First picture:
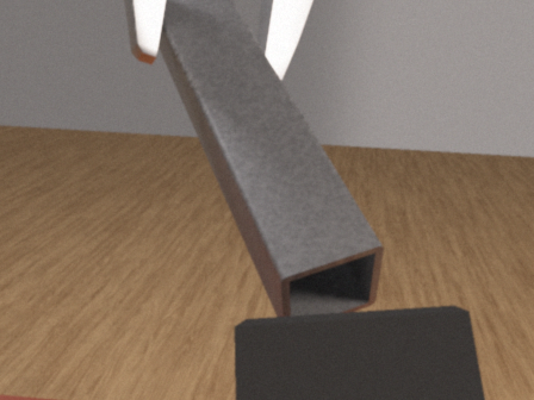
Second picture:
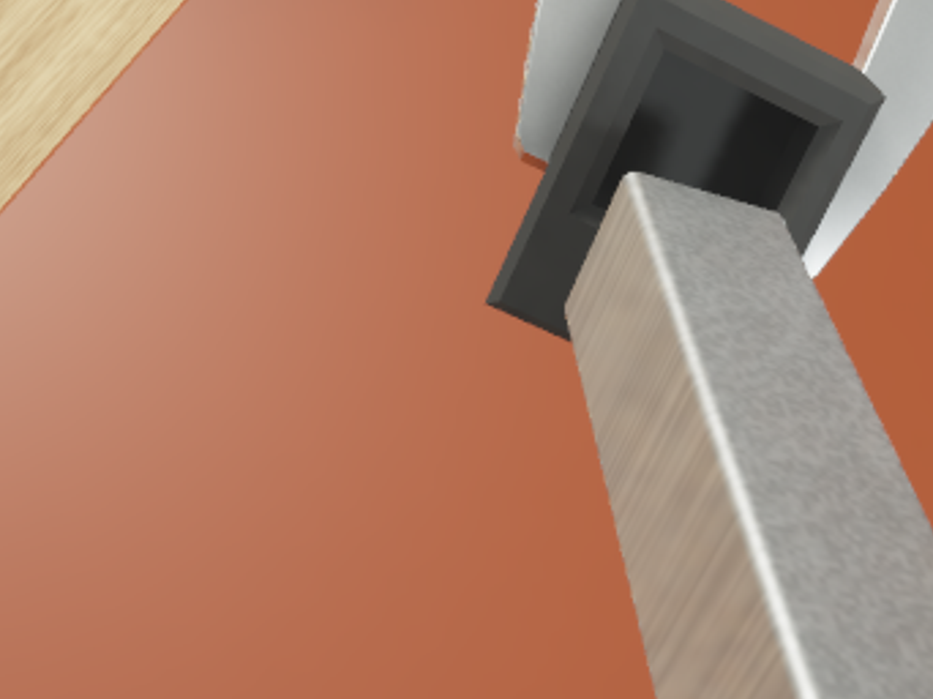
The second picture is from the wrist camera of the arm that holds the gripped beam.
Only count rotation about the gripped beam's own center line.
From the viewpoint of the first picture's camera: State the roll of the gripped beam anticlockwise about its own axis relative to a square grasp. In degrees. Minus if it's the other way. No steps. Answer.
29
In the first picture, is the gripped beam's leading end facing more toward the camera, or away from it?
Toward
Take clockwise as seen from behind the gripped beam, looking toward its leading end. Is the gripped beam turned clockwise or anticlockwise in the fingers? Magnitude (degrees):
29 deg clockwise
